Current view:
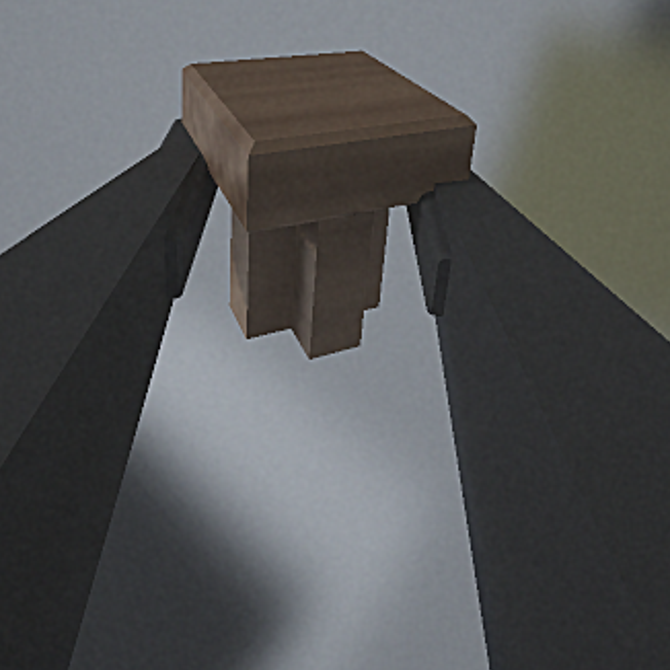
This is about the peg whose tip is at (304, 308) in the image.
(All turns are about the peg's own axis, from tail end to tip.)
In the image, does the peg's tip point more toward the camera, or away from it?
Away

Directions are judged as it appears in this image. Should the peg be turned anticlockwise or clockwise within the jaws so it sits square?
Clockwise

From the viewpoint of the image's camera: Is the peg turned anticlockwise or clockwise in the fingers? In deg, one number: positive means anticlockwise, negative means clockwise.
25

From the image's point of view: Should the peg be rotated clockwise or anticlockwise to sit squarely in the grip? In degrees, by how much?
25° clockwise

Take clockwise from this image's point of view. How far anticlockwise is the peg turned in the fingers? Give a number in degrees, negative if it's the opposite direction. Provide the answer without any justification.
25
